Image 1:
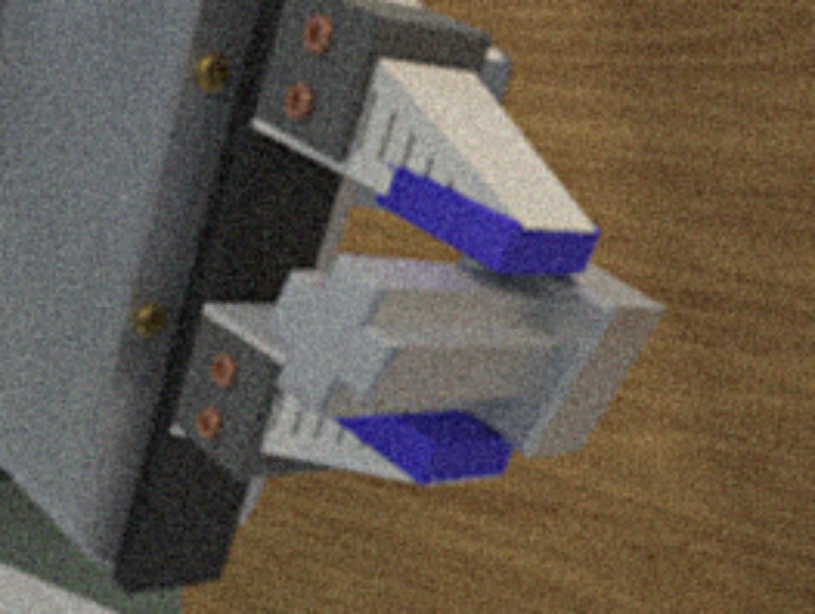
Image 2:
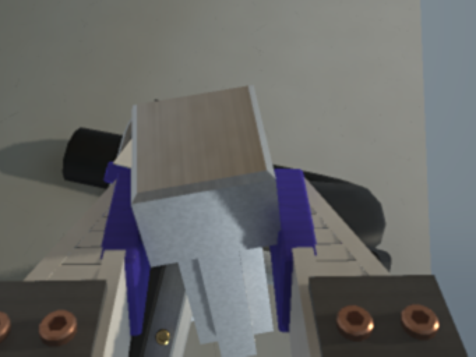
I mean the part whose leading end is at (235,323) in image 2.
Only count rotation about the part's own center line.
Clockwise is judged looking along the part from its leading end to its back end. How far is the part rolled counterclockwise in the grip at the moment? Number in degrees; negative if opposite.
-6
